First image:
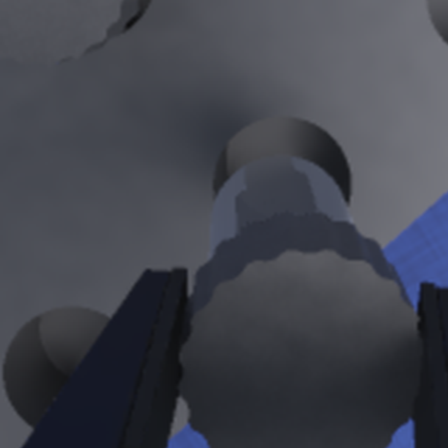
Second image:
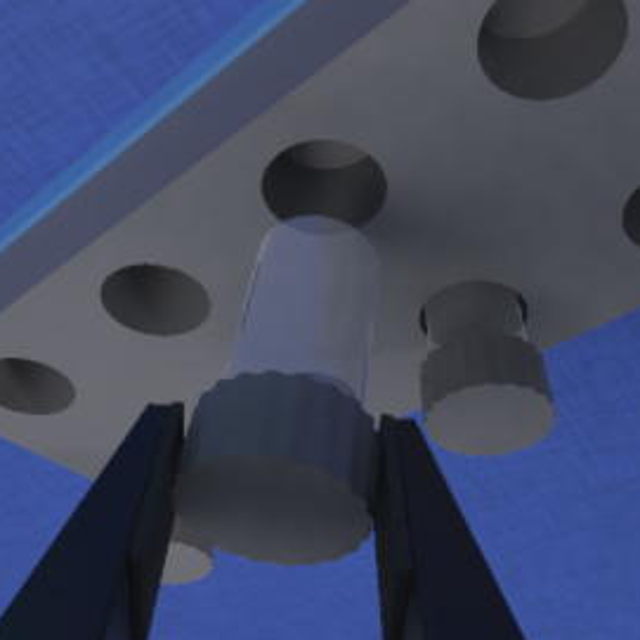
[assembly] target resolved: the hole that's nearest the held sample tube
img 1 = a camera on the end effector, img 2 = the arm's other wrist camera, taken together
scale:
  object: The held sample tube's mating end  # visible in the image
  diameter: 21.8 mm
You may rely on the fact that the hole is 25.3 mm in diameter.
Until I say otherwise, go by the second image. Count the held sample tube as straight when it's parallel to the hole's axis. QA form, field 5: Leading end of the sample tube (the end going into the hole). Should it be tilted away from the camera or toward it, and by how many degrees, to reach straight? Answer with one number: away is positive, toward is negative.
-3°
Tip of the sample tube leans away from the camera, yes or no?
Yes
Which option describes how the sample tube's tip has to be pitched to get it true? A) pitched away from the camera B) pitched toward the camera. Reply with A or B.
B
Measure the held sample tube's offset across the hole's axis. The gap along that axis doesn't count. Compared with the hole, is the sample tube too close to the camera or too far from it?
Too close
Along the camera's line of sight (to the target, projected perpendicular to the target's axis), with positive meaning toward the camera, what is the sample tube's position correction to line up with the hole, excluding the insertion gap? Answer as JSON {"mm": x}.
{"mm": -0.9}
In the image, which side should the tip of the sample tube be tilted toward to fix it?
Left
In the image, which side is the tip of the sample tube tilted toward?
Right
